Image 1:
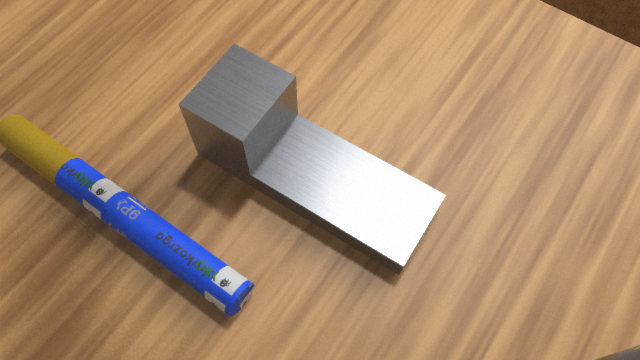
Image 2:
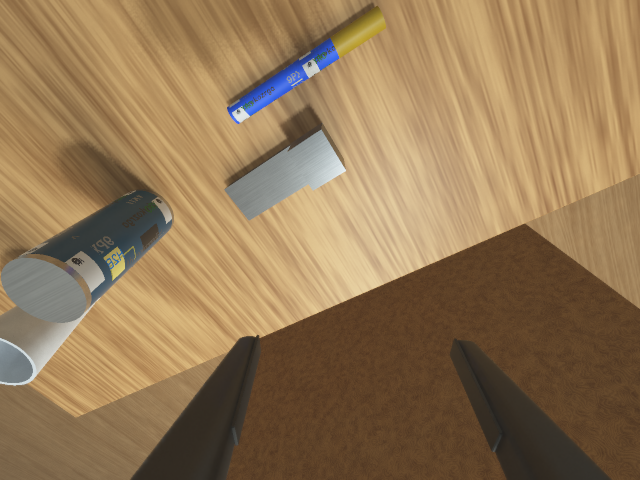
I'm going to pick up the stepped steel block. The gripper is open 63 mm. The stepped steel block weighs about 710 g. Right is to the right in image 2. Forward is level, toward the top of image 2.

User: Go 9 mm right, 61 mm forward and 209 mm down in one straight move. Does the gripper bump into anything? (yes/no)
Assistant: no
